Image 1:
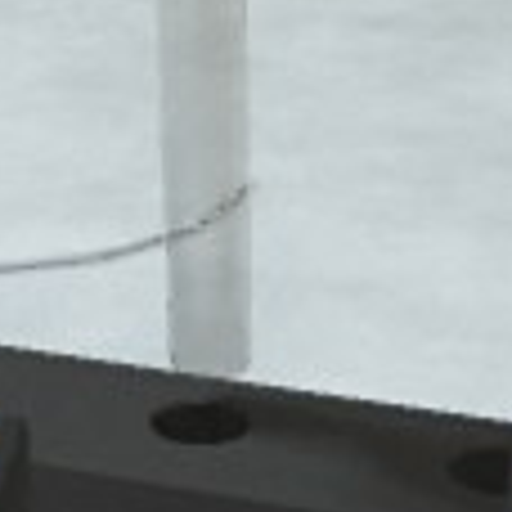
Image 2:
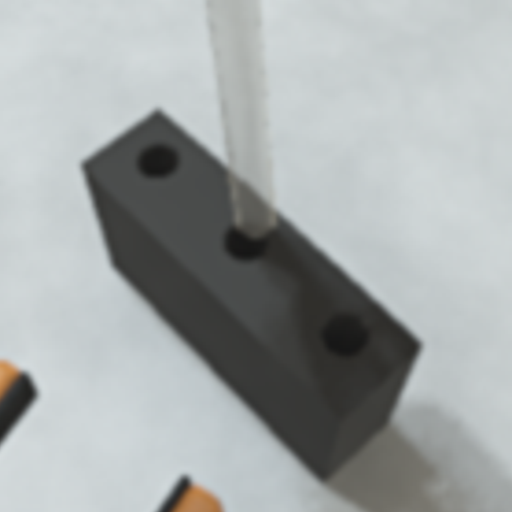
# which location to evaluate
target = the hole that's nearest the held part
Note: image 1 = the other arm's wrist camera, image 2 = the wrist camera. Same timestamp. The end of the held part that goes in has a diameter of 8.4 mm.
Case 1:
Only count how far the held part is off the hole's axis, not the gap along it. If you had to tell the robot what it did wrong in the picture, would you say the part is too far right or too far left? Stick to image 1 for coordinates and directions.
I'd say it's too far right.
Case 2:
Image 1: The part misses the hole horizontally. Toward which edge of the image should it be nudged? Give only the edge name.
left
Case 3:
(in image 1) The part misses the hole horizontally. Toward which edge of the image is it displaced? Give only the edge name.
right
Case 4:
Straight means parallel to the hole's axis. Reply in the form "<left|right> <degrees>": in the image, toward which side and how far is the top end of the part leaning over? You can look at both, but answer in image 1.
left 2
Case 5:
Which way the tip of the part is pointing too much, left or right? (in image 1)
It points too much to the right.
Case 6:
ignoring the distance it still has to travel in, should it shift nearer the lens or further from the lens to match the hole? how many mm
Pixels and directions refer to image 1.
nearer the lens, 2 mm
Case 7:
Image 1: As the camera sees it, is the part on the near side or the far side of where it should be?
the far side
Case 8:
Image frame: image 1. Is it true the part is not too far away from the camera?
No
